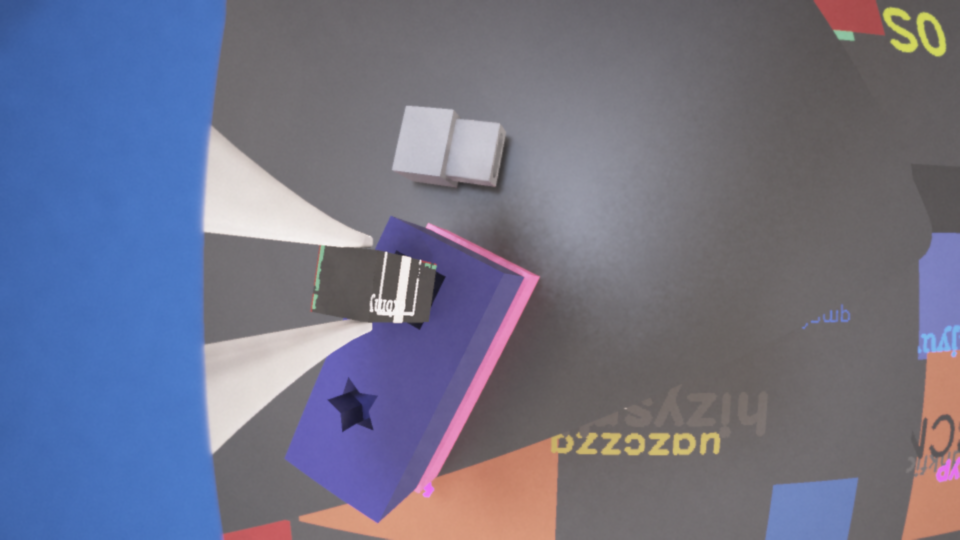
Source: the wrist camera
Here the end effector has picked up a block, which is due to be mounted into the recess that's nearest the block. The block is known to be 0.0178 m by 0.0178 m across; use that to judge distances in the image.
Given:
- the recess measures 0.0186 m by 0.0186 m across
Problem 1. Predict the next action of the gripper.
Swing the block's tail end 2° toward the bottom of the picture and 5° toward the viewer, pivoting on its tip. Turn it 20° clockwise, as seen from its tail end. Then push it straight in.
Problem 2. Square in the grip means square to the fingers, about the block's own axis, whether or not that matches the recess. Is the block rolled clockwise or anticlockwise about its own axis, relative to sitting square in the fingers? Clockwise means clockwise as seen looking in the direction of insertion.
clockwise
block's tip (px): (406,289)
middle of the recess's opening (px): (407,289)
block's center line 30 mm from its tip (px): (354,283)
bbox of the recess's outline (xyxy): [371, 250, 445, 330]
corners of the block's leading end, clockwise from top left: (386,257), (436,264), (428,322), (378,313)
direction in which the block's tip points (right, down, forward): [0.32, 0.09, 0.94]
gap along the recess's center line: 1 mm
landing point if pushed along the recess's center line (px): (408,289)
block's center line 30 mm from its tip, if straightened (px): (362,288)
